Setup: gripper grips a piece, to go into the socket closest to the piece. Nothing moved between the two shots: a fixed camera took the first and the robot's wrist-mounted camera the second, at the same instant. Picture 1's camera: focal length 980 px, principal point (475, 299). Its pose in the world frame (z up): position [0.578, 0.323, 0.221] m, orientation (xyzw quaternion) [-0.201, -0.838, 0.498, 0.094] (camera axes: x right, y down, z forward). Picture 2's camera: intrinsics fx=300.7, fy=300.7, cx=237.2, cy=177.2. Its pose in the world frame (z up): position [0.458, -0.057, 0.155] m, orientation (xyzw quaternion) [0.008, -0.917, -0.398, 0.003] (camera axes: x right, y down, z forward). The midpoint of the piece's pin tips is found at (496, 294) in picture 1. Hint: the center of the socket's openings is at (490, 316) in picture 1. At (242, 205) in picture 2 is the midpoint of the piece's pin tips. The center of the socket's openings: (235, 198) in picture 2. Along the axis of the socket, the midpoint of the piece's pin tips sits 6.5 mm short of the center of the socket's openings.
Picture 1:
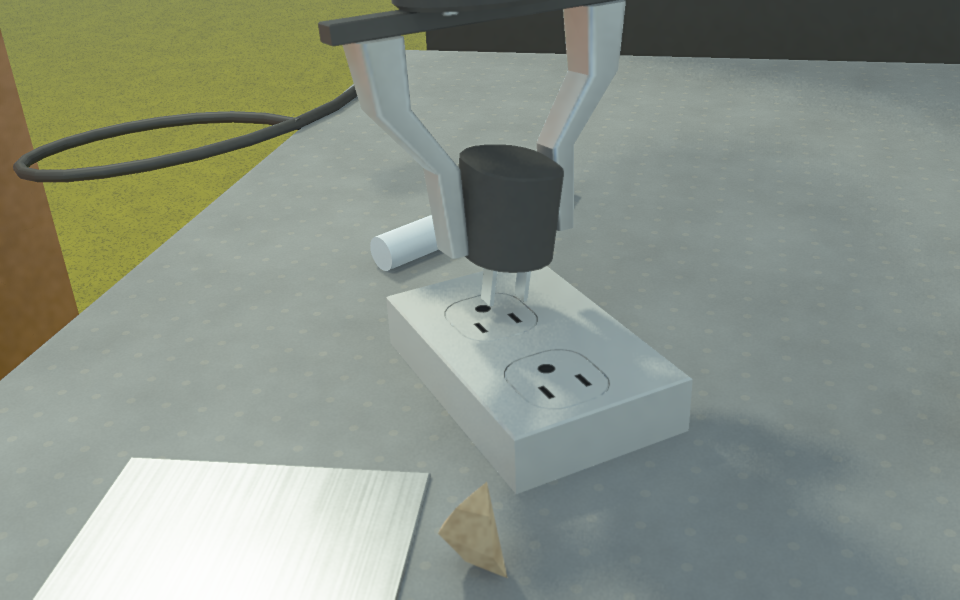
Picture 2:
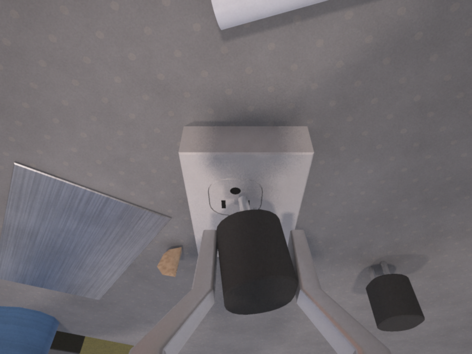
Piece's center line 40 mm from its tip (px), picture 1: (509, 180)
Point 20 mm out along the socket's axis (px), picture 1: (488, 263)
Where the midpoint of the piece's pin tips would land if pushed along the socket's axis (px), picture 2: (242, 195)
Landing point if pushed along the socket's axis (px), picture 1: (497, 310)

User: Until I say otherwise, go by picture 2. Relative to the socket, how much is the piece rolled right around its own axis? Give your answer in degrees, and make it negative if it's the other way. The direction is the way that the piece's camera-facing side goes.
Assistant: 0

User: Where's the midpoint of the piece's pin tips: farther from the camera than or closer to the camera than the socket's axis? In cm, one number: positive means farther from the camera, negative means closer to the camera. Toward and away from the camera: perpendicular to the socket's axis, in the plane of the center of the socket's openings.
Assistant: -0.21

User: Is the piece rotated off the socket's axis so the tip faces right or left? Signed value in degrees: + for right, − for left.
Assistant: -8

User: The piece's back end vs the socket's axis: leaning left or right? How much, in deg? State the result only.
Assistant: Right, 8 degrees

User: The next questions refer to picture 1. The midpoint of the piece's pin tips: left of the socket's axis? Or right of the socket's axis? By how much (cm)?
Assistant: Right, 0.23 cm

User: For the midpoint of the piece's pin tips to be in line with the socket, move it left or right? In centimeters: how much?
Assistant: Left, 0.23 cm
